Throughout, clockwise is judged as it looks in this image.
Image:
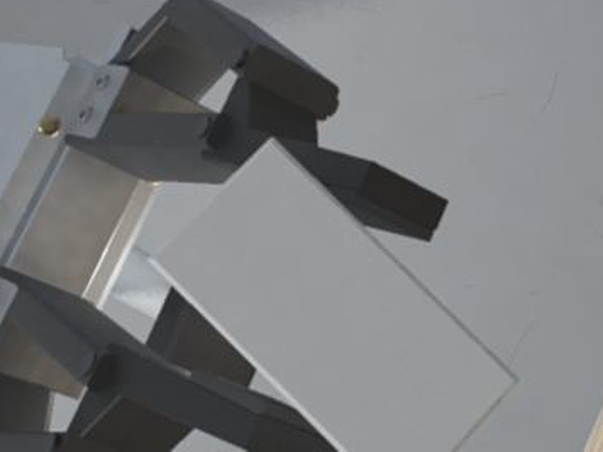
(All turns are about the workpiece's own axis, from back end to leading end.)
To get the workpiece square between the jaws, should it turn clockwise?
no
